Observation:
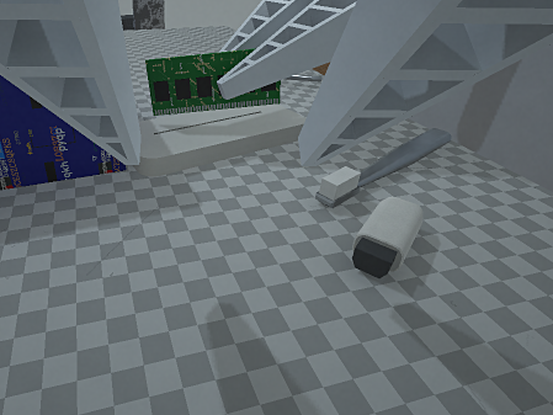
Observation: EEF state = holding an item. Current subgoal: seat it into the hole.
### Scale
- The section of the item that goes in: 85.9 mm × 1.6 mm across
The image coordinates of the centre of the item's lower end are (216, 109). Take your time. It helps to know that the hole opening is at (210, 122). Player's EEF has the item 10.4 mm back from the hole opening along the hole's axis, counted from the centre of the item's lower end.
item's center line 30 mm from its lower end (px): (213, 65)
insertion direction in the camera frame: [0.00, 0.86, 0.52]
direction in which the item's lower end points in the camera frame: [0.10, 0.86, 0.50]
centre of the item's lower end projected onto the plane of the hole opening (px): (215, 123)

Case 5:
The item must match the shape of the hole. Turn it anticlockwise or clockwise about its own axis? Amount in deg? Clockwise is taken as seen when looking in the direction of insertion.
anticlockwise, 27°

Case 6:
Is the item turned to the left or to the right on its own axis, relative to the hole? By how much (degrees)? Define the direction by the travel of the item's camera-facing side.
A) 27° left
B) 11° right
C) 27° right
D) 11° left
A

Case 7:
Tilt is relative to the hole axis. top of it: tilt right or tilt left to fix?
right

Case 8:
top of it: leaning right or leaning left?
left

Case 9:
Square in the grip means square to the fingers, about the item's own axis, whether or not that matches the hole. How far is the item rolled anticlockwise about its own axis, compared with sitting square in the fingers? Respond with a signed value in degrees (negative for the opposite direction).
-27
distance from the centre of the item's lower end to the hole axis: 4.1 mm
